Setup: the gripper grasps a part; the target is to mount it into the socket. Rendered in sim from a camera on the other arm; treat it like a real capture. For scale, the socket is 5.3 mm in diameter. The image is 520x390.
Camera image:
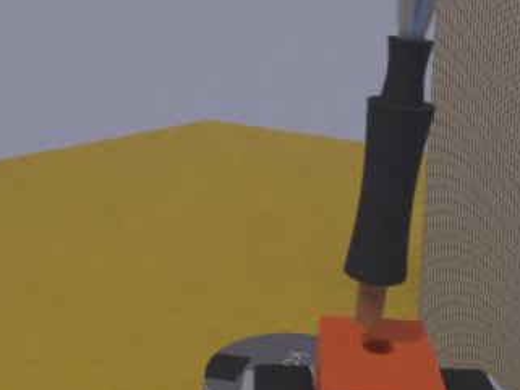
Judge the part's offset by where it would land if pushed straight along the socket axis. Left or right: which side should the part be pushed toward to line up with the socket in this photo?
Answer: right
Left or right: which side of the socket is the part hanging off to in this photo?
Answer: left
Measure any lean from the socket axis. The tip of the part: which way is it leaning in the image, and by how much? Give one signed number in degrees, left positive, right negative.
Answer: 3°
